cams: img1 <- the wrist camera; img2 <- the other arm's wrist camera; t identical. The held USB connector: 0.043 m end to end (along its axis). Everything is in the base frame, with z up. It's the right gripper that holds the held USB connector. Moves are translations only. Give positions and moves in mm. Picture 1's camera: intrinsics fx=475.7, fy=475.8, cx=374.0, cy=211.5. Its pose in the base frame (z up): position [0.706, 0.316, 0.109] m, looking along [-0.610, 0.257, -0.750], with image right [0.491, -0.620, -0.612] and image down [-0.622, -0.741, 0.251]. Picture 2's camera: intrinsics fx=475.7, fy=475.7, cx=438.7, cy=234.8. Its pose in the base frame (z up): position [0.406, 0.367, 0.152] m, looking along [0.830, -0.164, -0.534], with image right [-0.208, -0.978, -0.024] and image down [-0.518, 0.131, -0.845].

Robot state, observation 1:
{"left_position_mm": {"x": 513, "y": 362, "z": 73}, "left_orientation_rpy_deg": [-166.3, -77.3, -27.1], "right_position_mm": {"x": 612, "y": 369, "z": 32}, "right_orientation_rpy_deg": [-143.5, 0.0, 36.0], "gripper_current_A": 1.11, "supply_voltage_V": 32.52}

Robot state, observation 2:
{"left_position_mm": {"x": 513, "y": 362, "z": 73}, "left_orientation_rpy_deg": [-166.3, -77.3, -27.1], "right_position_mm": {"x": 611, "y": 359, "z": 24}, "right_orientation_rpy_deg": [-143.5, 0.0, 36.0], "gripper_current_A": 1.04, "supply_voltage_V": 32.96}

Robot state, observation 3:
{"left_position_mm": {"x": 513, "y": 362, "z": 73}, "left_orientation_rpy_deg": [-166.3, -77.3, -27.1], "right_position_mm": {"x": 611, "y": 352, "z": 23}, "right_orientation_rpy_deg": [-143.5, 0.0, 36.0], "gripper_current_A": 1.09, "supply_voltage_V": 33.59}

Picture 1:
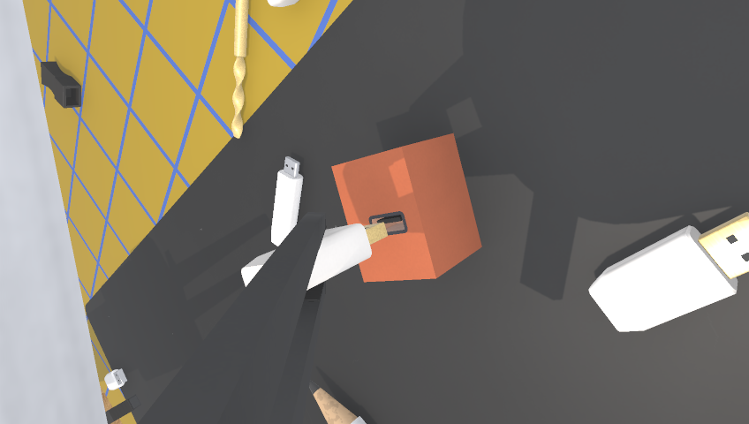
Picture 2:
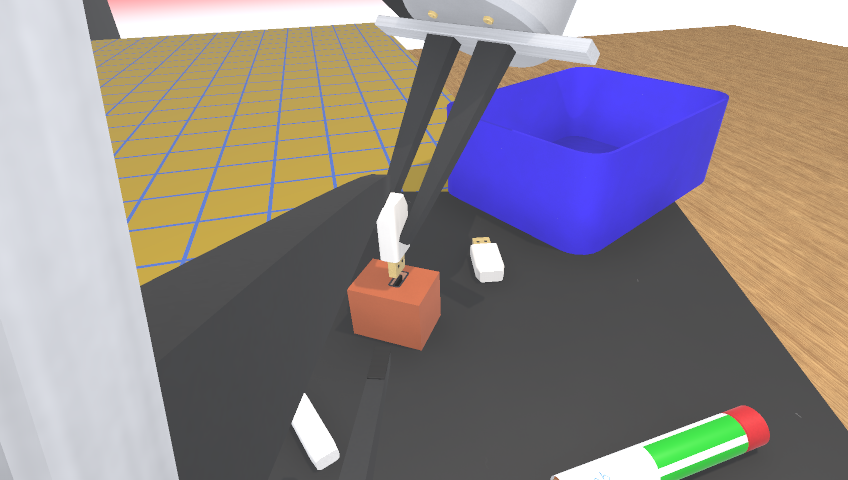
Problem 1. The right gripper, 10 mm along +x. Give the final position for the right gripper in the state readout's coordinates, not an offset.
{"x": 621, "y": 352, "z": 23}

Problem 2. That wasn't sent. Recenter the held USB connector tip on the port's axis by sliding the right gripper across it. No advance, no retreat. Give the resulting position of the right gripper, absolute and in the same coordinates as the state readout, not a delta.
{"x": 613, "y": 351, "z": 23}
